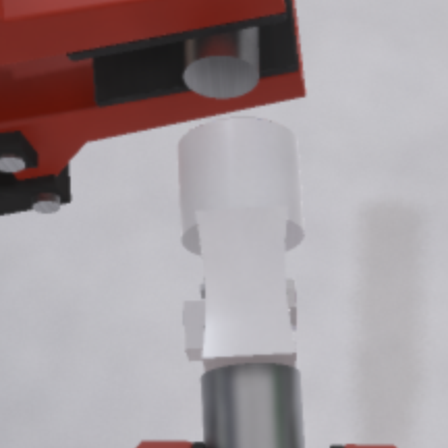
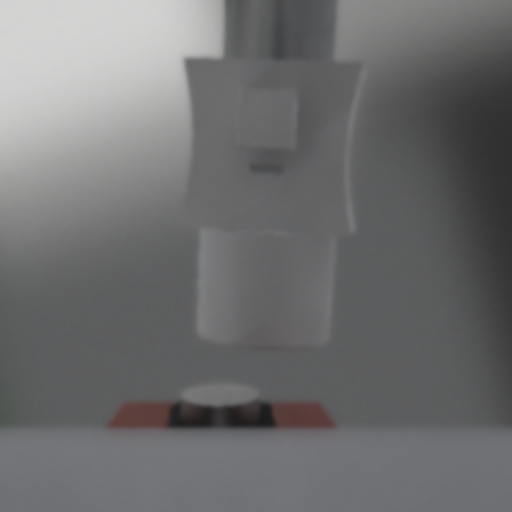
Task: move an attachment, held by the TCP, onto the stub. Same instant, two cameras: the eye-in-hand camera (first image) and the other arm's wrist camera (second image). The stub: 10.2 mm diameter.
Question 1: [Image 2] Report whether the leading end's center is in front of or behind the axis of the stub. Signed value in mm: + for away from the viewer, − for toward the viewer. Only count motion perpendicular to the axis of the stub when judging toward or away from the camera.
1.2
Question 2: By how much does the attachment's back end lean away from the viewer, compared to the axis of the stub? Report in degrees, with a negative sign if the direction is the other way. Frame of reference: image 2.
2
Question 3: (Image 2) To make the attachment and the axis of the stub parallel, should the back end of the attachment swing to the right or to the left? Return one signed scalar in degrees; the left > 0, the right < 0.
3
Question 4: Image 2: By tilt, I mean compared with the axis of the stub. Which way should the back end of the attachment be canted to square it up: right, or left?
It should be canted left.
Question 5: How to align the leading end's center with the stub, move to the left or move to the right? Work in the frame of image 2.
left
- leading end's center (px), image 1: (237, 145)
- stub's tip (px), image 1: (221, 77)
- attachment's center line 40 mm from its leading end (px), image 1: (253, 428)
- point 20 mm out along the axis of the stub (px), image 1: (221, 214)
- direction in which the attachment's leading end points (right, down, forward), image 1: [-0.06, -0.98, 0.18]
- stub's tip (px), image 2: (220, 394)
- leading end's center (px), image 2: (262, 336)
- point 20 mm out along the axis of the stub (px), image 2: (217, 236)
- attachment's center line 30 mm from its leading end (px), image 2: (276, 89)
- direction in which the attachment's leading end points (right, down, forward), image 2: [-0.04, 0.97, 0.25]
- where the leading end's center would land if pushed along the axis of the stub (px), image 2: (262, 391)
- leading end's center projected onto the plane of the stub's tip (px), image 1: (237, 98)
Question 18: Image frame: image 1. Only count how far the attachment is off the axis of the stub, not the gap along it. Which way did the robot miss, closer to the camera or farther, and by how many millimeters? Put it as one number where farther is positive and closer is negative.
+5.2 mm
